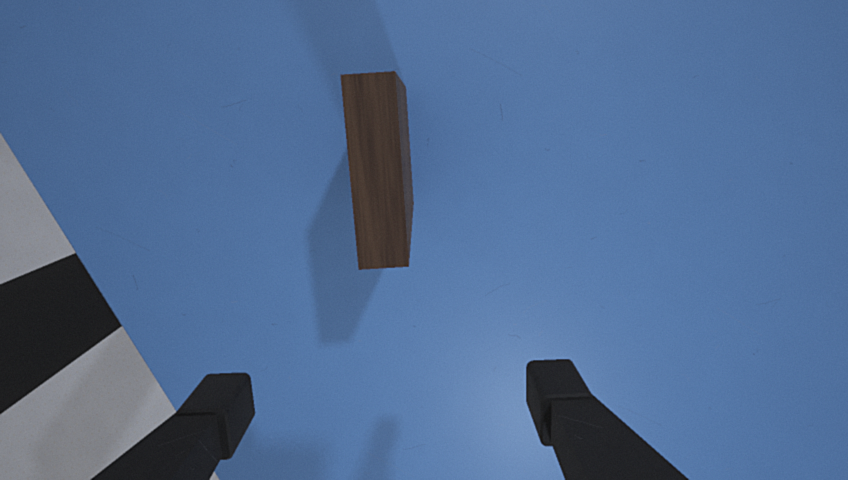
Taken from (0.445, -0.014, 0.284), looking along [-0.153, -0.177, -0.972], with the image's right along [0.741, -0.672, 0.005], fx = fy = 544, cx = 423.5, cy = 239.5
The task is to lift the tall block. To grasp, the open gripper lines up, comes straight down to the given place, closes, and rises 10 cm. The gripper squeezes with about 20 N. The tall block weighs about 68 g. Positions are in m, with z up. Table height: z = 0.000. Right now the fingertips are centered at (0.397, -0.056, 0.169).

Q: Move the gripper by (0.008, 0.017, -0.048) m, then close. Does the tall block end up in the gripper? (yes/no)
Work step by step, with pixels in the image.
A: Open fingertips: (278, 263) and (481, 255)
Their height above the table: 0.121 m
Way in: clear.
Between the pads: nothing. They close 0.002 m short of it.
Answer: no

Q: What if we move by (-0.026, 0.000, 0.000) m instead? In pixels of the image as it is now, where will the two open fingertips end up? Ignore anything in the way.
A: (178, 460) and (441, 450)

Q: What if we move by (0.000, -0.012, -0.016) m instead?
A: (305, 393) and (543, 383)

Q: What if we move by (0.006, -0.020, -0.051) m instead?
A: (357, 345) and (549, 337)

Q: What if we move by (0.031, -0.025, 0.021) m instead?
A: (427, 441) and (754, 427)

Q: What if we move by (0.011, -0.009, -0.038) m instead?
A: (338, 327) and (548, 319)

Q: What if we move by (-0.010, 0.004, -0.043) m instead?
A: (263, 336) and (466, 327)

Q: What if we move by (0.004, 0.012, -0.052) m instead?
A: (283, 280) and (480, 272)

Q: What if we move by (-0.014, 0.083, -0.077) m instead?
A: (118, 143) and (299, 135)
